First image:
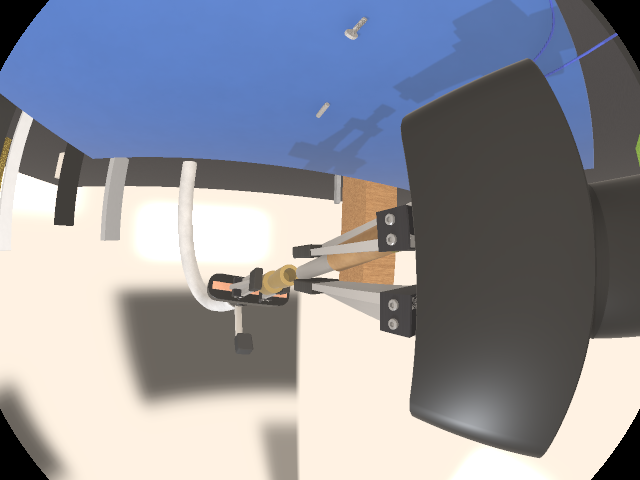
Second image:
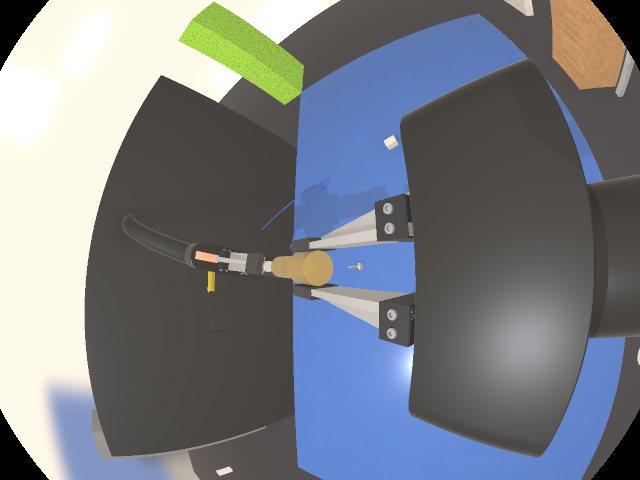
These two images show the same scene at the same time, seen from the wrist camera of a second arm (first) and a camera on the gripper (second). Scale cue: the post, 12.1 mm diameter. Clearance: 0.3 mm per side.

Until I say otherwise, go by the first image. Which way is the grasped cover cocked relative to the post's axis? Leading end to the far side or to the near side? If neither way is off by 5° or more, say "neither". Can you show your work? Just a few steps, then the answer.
Leading end at (290, 274)
50 mm back along its center line: (272, 282)
If it were straight, that would be at (272, 282)
The difference has a component of 0.0 px to the near side
At about 0.84 px/mm, that's 0.0 / 0.84 = 0.0 mm
Its rear end leans asin(0.0 / 50) = 0° that way
So: neither

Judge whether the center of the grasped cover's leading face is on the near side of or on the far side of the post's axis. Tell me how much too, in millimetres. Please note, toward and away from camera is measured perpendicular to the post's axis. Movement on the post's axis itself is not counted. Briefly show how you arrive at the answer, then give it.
The first image: leading end at (290, 274), post at (302, 273)
The second image: leading end at (280, 266), post at (269, 266)
Let g be the gap along the axis, d the offset away from the first image's camera, and s the offset downward in the first image
s ≈ -2.7 mm
In the first image it looks 10.8 mm out along the axis: 0.47 g - 0.88 d - 0.01 s = 10.8
In the second image it looks 11.0 mm out along the axis: 0.32 g + 0.37 d - 0.87 s = 11.0
Solving: g = 25.5 mm, d = 1.4 mm
So: Far side, 1.4 mm

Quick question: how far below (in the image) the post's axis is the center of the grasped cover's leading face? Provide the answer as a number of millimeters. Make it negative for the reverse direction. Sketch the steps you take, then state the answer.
Leading end at (290, 274), post at (302, 273)
Gap along the axis ≈ 25.5 mm
Pushed straight on, it lands at (302, 269)
Its miss has a component of 3.3 px toward the top of the picture
Scale that way ≈ 1.24 px/mm
Offset = 3.3 / 1.24 = 2.7 mm
So: -2.7

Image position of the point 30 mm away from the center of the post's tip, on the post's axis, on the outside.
(288, 278)

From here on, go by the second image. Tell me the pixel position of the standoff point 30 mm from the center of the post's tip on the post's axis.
(279, 266)

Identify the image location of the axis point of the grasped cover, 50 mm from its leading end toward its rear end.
(304, 267)

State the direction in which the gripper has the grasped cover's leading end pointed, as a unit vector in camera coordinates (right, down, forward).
[-0.53, 0.09, 0.85]

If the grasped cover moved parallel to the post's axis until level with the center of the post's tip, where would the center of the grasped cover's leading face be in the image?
(271, 266)

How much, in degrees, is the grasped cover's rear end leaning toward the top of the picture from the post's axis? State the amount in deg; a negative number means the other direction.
0
